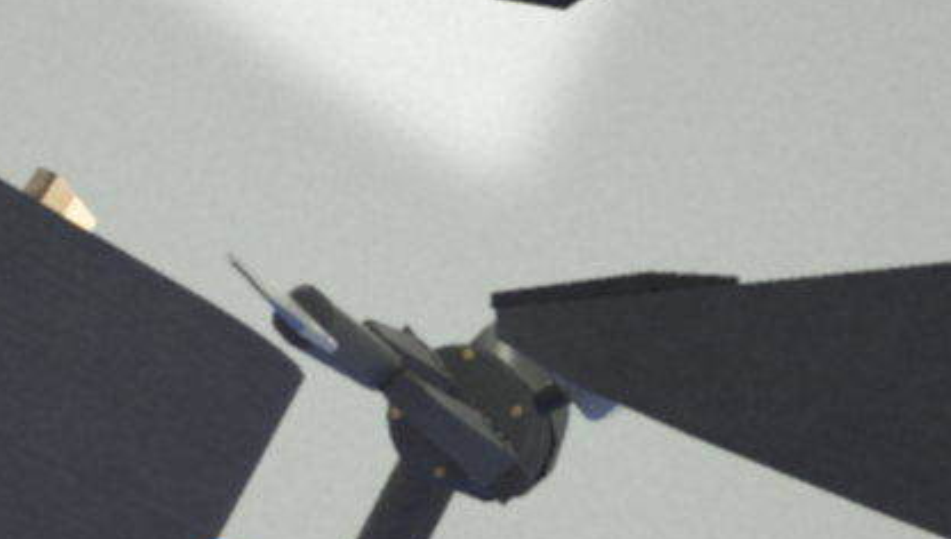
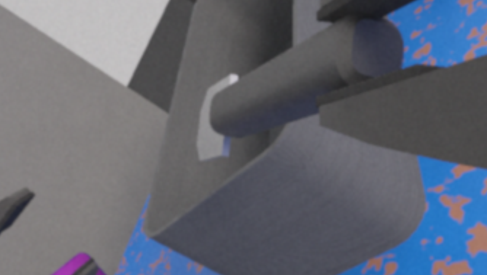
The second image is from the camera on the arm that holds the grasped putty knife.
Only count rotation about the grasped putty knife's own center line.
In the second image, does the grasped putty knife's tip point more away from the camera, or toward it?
away
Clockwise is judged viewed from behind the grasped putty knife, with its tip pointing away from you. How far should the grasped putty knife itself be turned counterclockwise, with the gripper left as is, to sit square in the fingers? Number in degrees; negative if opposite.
7
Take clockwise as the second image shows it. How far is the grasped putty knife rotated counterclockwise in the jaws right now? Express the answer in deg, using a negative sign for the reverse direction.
-7
